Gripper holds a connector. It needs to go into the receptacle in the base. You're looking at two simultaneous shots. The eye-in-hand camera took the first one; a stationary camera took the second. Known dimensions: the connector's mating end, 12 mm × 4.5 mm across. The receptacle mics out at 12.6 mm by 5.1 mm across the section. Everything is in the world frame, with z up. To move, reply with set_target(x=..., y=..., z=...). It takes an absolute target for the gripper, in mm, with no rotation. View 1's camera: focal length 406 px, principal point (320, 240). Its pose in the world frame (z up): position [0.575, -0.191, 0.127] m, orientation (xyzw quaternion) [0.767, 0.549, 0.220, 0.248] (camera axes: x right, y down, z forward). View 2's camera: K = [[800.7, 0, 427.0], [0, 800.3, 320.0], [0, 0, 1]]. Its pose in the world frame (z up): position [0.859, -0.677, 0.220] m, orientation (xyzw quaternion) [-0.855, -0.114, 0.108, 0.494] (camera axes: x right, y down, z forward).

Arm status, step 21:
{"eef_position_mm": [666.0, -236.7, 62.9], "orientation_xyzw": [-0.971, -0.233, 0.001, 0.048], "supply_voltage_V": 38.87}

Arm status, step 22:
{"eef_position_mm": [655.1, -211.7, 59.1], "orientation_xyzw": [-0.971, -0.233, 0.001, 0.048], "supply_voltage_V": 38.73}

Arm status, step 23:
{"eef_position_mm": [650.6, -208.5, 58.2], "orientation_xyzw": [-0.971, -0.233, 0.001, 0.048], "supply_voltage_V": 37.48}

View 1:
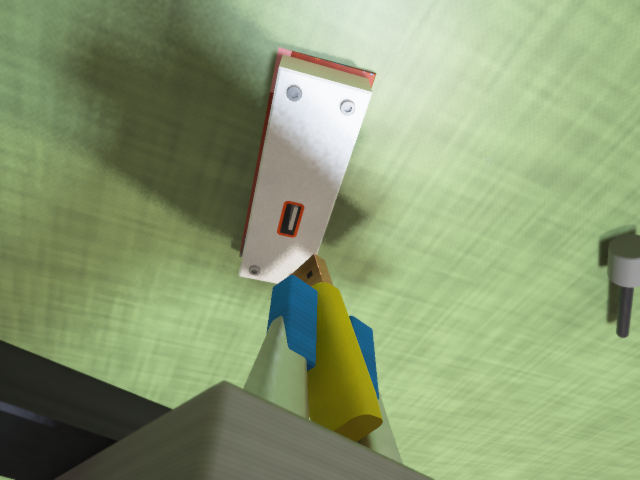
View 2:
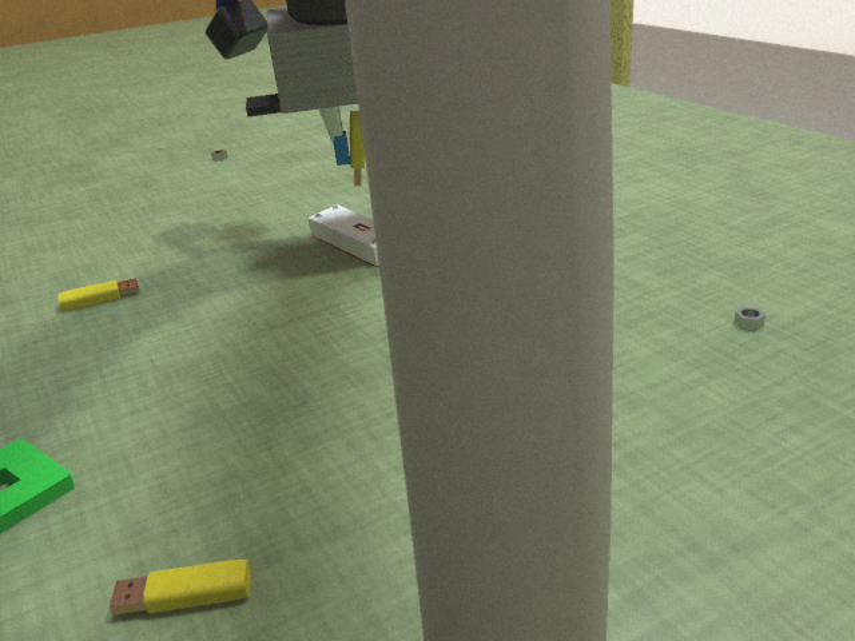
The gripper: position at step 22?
[655.1, -211.7, 59.1]

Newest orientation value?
[-0.971, -0.233, 0.001, 0.048]
